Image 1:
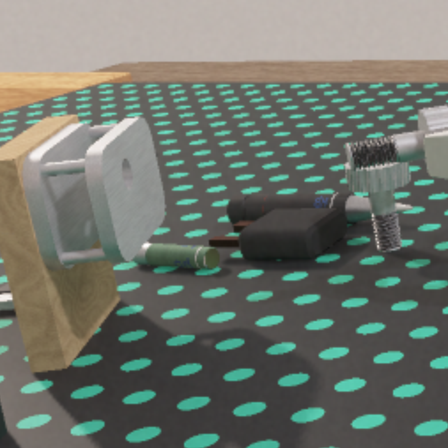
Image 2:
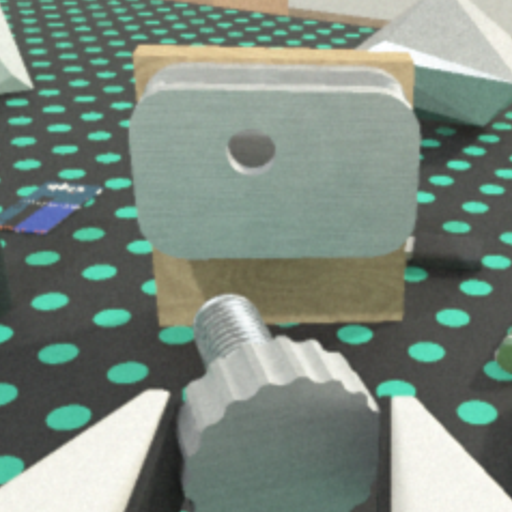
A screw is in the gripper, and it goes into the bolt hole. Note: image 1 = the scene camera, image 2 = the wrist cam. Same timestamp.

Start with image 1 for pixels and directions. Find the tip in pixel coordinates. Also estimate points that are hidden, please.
[348, 157]
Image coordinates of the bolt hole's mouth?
[127, 174]
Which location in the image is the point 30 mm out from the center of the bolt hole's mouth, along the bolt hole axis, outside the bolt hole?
[206, 165]
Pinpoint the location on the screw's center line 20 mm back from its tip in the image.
[398, 148]
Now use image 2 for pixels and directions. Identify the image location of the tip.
[225, 323]
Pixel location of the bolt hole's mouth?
[251, 152]
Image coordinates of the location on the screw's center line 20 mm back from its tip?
[252, 382]
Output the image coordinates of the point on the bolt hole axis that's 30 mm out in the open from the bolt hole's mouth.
[248, 194]
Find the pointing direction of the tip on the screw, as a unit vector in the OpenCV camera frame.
[-0.39, -0.45, 0.80]
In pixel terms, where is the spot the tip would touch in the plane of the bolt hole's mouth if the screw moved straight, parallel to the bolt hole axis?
[242, 162]
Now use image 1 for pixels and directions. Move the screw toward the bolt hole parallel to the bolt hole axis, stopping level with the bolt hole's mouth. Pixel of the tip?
[127, 182]
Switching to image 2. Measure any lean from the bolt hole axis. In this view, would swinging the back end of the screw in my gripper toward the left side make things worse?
No
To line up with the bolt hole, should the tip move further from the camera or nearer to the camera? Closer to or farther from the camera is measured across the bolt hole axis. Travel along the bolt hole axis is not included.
nearer
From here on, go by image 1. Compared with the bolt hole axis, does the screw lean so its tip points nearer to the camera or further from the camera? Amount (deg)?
14° nearer
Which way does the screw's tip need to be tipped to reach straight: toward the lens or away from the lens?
Away from the lens, by 14°.
